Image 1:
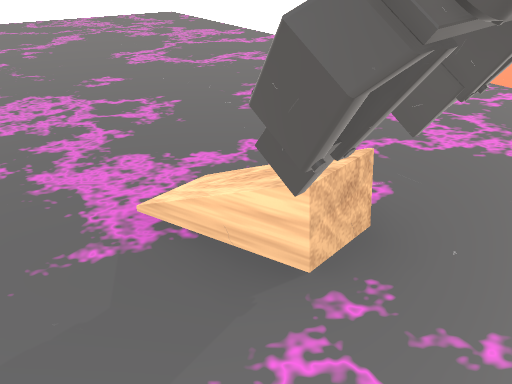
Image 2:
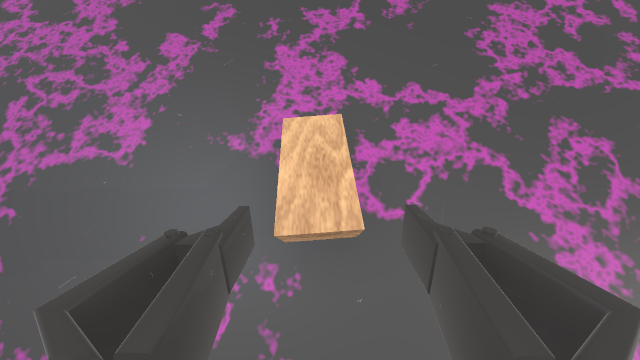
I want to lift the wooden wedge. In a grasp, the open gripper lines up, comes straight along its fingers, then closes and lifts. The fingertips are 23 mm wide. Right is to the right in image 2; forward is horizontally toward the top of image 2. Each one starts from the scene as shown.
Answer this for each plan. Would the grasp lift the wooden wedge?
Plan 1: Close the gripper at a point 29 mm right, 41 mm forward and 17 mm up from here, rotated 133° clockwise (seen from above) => No
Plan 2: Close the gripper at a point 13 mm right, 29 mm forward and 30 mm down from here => No
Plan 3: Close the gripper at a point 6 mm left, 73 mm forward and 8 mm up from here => No
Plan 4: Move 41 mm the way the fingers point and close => Yes
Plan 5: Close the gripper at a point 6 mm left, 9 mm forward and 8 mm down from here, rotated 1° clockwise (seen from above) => Yes
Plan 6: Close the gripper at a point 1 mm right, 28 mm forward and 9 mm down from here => No
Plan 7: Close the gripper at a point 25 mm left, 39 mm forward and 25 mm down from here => No
